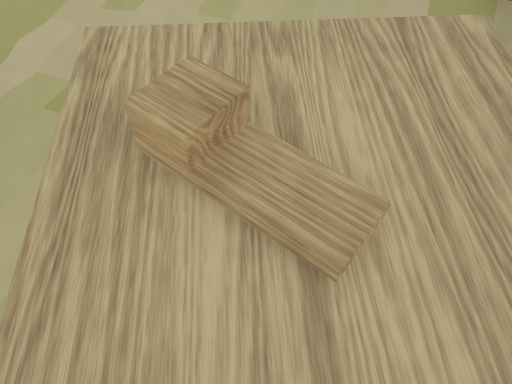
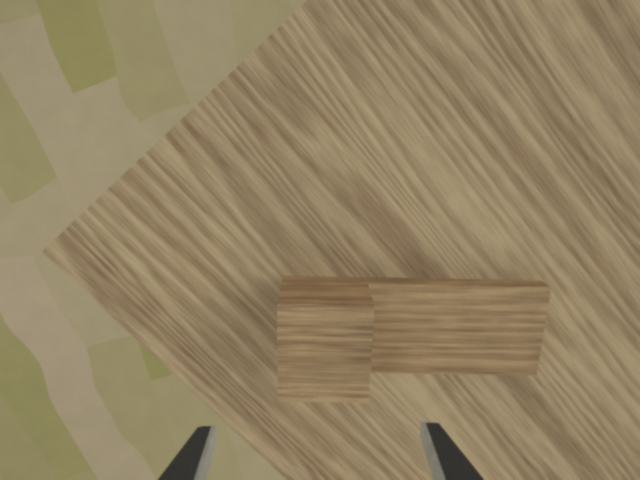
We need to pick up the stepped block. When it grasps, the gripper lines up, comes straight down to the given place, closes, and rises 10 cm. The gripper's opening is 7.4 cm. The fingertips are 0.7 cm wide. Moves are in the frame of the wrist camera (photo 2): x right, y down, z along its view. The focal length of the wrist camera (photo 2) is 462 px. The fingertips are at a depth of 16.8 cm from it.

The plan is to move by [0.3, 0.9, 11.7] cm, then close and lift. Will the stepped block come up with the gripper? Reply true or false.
true

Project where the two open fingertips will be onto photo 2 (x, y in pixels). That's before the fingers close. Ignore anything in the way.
[264, 367] and [384, 365]

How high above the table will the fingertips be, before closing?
1.5 cm
